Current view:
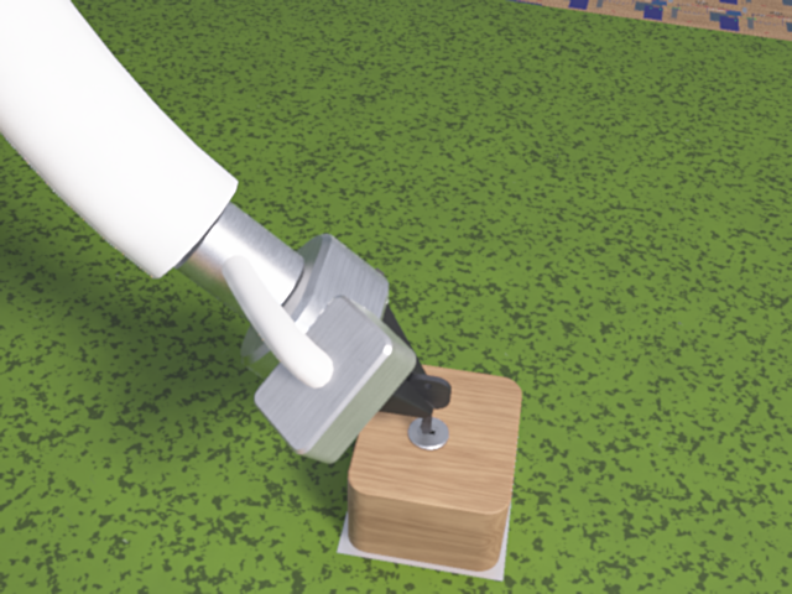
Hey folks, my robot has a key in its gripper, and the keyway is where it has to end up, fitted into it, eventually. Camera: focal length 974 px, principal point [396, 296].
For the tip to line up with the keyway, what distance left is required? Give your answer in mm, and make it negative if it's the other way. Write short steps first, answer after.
Tip at [425, 432], keyway at [428, 431]
Gap along the axis ≈ 2.0 mm
Pushed straight in, it lands at [424, 434]
Its miss has a component of 3.4 px left
Scale that way ≈ 1.85 px/mm
Offset = 3.4 / 1.85 = 1.8 mm
=> -1.8

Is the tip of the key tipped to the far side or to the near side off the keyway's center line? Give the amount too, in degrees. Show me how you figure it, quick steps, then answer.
Tip at [425, 432]
30 mm back along its center line: [427, 399]
If it were straight, that would be at [428, 394]
The difference has a component of 4.6 px to the near side
At about 1.43 px/mm, that's 4.6 / 1.43 = 3.2 mm
Its back end leans asin(3.2 / 30) = 6° that way, so its tip points to the far side
=> 6° to the far side

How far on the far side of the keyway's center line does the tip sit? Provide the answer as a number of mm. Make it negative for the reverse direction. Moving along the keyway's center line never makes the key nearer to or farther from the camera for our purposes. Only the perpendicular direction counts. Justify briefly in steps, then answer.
Tip at [425, 432], keyway at [428, 431]
Gap along the axis ≈ 2.0 mm
Pushed straight in, it lands at [424, 434]
Its miss has a component of 3.4 px to the near side
Scale that way ≈ 1.42 px/mm
Offset = 3.4 / 1.42 = 2.4 mm
=> -2.4

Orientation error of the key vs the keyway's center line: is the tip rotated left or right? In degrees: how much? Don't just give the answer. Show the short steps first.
Tip at [425, 432]
30 mm back along its center line: [427, 399]
If it were straight, that would be at [428, 394]
The difference has a component of 0.5 px left
At about 1.93 px/mm, that's 0.5 / 1.93 = 0.3 mm
Its back end leans asin(0.3 / 30) = 1° that way, so its tip points right
=> 1° right

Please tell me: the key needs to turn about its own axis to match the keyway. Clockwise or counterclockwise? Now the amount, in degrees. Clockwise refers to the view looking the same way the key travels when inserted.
Unclear from this view: probably between 9° clockwise and 23° counterclockwise. I'd look again from closer, or from another side.
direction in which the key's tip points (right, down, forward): [-0.02, 0.67, 0.74]
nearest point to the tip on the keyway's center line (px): [428, 429]
